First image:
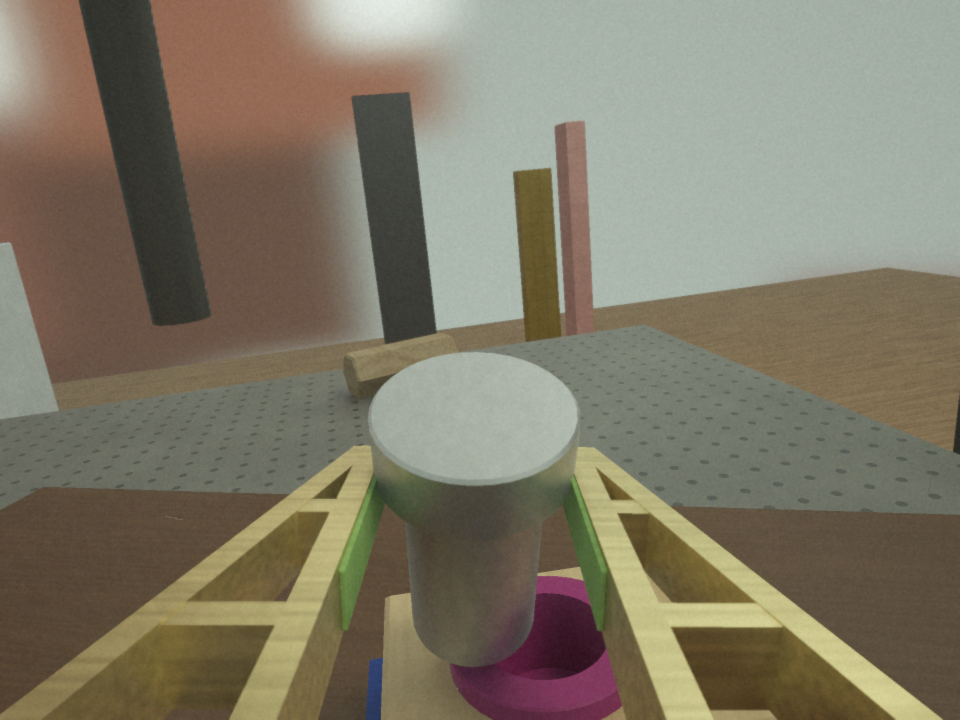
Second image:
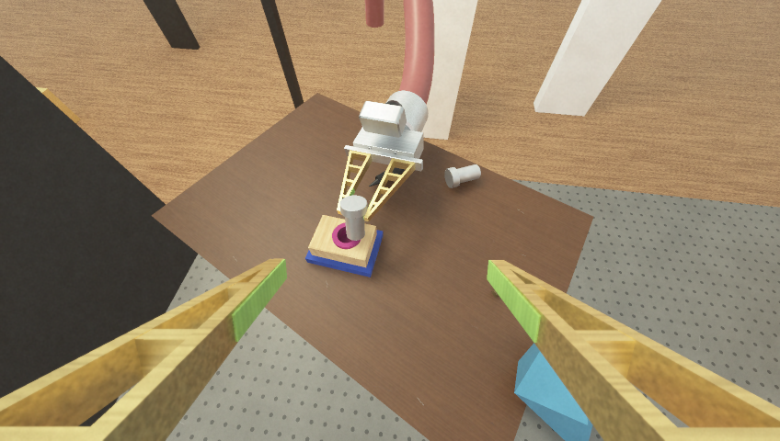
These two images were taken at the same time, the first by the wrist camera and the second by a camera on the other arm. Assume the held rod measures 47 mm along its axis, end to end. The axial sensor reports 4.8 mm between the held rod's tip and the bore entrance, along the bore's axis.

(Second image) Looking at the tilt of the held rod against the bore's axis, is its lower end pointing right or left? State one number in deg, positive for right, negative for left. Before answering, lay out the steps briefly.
Lower end at (355,235)
30 mm back along its center line: (354,215)
If it were straight, that would be at (353,221)
The difference has a component of 2.8 px right
At about 0.92 px/mm, that's 2.8 / 0.92 = 3.0 mm
Its back end leans asin(3.0 / 30) = 6° that way, so its lower end points left
Answer: -6
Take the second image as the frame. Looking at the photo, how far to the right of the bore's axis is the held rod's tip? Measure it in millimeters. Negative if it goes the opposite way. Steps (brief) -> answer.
Lower end at (355,235), bore at (346,234)
Gap along the axis ≈ 4.8 mm
Pushed straight in, it lands at (356,237)
Its miss has a component of 8.7 px right
Scale that way ≈ 0.85 px/mm
Offset = 8.7 / 0.85 = 10.2 mm
Answer: 10.2
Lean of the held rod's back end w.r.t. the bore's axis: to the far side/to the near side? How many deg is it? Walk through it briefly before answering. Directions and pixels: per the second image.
If it were straight, the held rod would be seen about 30° from end-on
It's seen about 49° from end-on
Its back end leans 49 - 30 = 19° to the far side, so its lower end points to the near side
Answer: 19° to the far side
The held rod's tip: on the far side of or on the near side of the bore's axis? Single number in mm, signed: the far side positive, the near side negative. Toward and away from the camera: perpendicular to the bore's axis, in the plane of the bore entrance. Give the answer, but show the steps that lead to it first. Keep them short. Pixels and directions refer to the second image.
The second image: lower end at (355,235), bore at (346,234)
The first image: lower end at (473,616), bore at (544,632)
Let g be the gap along the axis, d the offset away from the second image's camera, and s the offset to the right in the second image
s ≈ 10.3 mm
In the second image it looks -3.8 mm out along the axis: 0.52 g + 0.86 d - 0.02 s = -3.8
In the first image it looks 3.2 mm out along the axis: 0.78 g - 0.49 d - 0.39 s = 3.2
Solving: g = 4.8 mm, d = -7.1 mm
Answer: -7.1
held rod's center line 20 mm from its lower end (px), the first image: (473,540)
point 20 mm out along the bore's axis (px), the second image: (344,225)
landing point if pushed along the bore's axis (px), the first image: (475,639)
